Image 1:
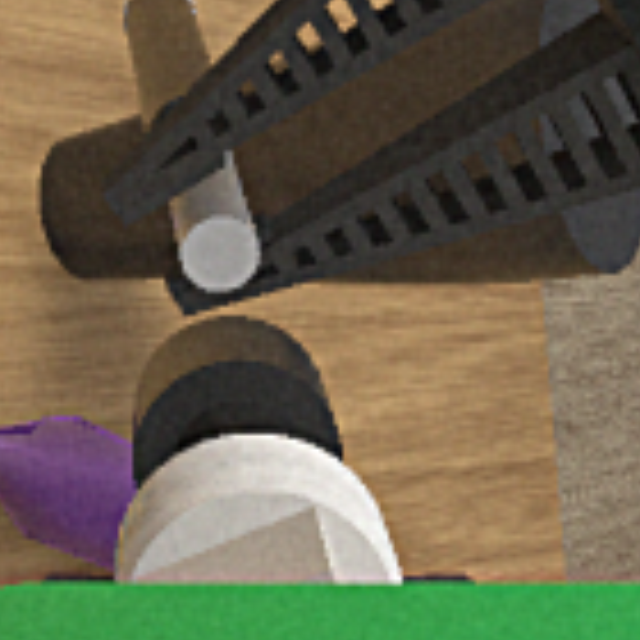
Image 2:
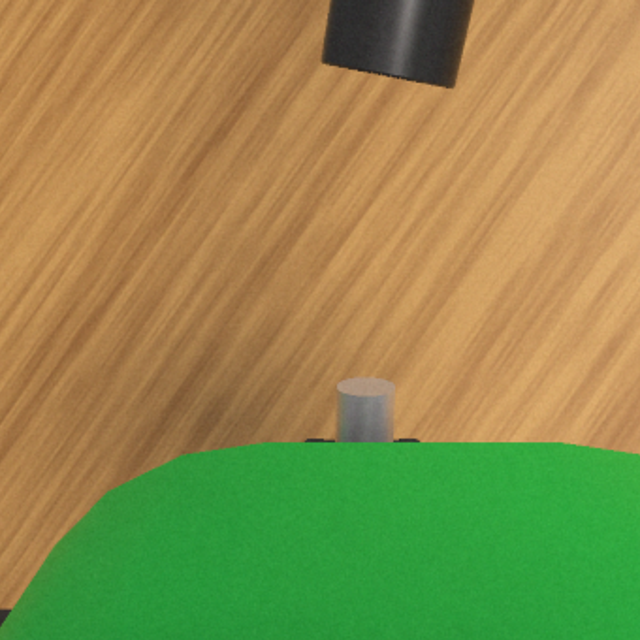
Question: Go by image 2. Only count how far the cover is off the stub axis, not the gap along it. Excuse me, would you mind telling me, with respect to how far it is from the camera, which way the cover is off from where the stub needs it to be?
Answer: Too far from the camera
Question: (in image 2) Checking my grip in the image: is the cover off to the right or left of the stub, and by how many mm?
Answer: Right, 2.2 mm
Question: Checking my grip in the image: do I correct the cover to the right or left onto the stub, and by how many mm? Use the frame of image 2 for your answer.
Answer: Left, 2.2 mm
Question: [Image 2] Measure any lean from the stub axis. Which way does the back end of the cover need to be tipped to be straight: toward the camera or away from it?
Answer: The back end needs to be tipped away from the camera.
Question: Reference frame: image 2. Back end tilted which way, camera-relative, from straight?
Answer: Toward the camera.
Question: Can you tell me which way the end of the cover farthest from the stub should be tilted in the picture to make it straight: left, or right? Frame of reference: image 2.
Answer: Left
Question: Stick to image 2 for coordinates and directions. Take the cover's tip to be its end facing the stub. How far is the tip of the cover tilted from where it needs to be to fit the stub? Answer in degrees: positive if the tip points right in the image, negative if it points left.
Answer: -10°
